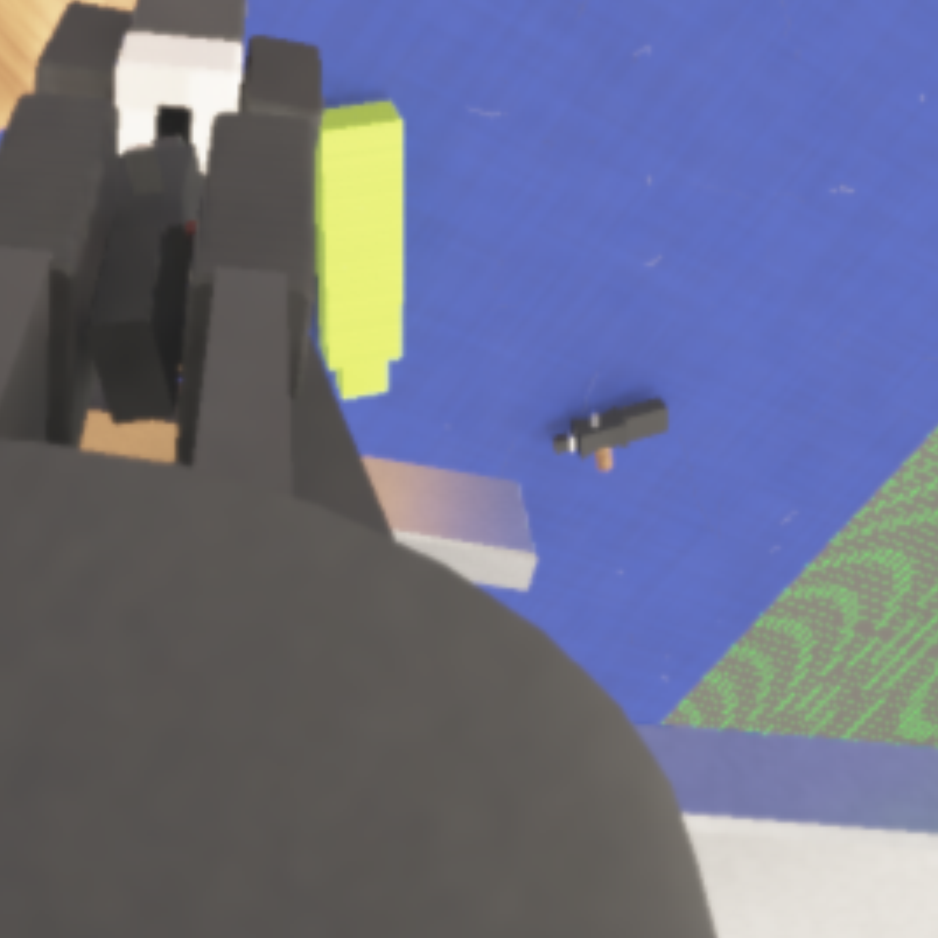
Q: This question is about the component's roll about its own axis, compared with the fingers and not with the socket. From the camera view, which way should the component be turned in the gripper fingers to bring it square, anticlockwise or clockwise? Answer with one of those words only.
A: clockwise

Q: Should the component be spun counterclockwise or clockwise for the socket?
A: Clockwise

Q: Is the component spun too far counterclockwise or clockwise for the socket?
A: Counterclockwise

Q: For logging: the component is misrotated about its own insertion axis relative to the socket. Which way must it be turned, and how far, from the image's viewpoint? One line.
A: clockwise 15 degrees

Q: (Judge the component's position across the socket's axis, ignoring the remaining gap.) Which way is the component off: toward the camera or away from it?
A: Toward the camera, 2 mm.

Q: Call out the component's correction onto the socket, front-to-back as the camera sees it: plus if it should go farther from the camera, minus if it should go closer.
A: +2 mm
